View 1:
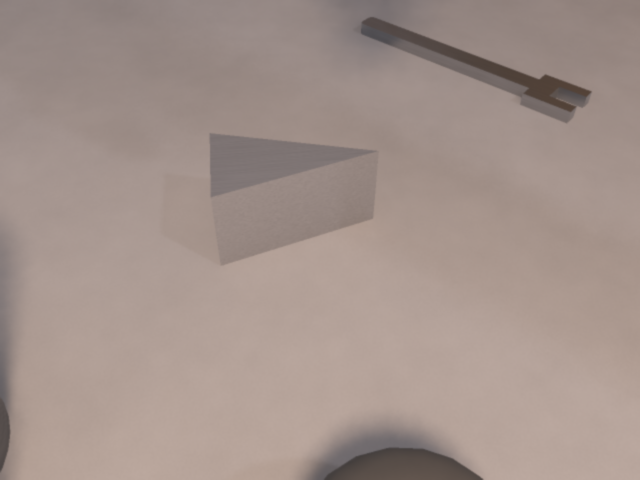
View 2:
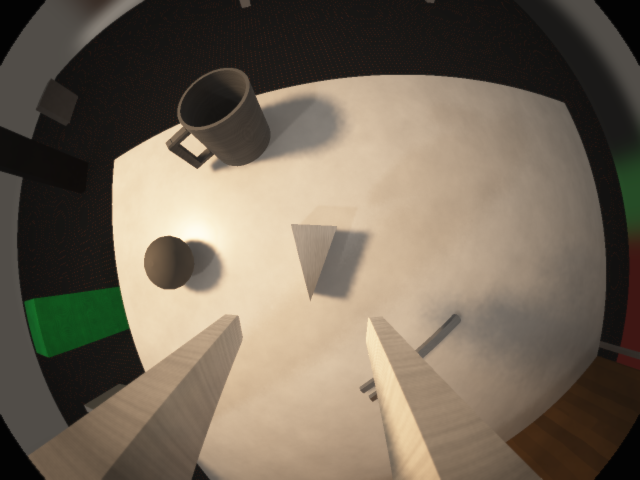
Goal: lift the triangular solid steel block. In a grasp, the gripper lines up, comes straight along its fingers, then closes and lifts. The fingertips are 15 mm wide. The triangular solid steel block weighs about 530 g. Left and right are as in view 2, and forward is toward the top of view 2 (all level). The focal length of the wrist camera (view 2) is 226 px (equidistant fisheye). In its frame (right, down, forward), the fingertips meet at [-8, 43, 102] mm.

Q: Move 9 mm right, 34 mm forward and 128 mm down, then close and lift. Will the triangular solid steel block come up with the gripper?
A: Yes.

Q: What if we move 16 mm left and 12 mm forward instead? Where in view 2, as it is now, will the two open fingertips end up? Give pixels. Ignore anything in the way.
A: [210, 302] and [333, 306]

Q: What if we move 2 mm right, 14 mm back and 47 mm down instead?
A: [267, 324] and [356, 325]
